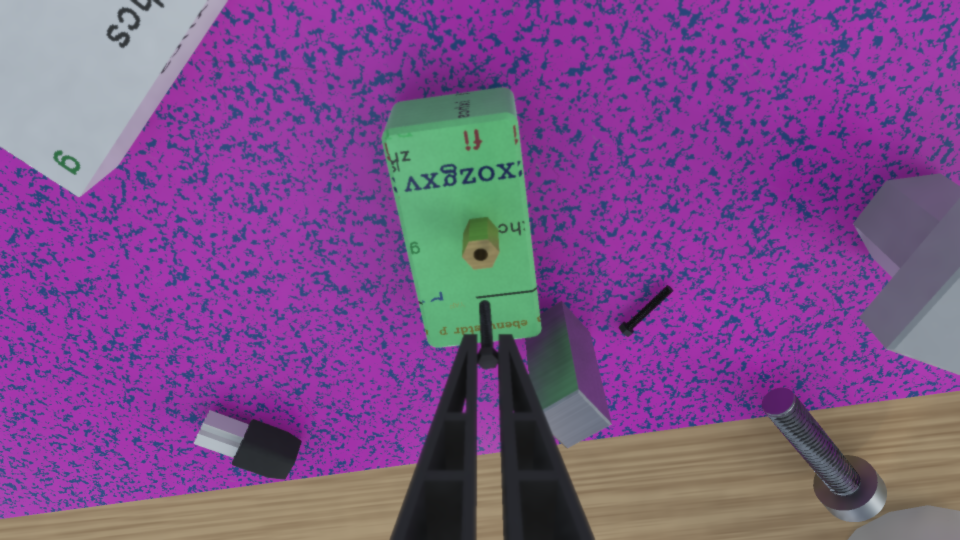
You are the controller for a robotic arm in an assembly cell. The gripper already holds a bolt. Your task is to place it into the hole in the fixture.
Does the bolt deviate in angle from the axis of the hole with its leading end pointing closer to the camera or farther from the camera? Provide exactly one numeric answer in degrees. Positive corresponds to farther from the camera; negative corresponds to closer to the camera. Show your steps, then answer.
If it were straight, the bolt would be seen about 34° from end-on
It's seen about 36° from end-on
Its rear end leans 36 - 34 = 2° farther from the camera, so its leading end points closer to the camera
Answer: -2
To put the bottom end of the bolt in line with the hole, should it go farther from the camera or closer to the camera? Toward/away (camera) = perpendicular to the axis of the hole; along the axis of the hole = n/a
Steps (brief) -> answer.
Leading end at (484, 304), hole at (480, 254)
Gap along the axis ≈ 7.4 mm
Pushed straight in, it lands at (484, 288)
Its miss has a component of 33.6 px farther from the camera
Scale that way ≈ 3.31 px/mm
Offset = 33.6 / 3.31 = 10.2 mm
Answer: Closer
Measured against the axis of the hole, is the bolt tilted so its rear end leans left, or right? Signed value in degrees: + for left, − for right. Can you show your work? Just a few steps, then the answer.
Leading end at (484, 304)
20 mm back along its center line: (487, 356)
If it were straight, that would be at (485, 354)
The difference has a component of 2.7 px right
At about 4.42 px/mm, that's 2.7 / 4.42 = 0.6 mm
Its rear end leans asin(0.6 / 20) = 2° that way, so its leading end points left
Answer: -2
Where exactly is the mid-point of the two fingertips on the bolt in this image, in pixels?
(487, 351)
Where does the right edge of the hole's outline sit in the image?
(488, 254)
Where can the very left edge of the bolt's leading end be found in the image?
(478, 304)
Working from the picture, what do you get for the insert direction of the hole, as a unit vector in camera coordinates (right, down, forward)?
[0.00, -0.52, 0.85]
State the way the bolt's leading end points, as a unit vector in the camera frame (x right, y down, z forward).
[-0.03, -0.55, 0.83]
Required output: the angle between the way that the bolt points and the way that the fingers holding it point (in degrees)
4°
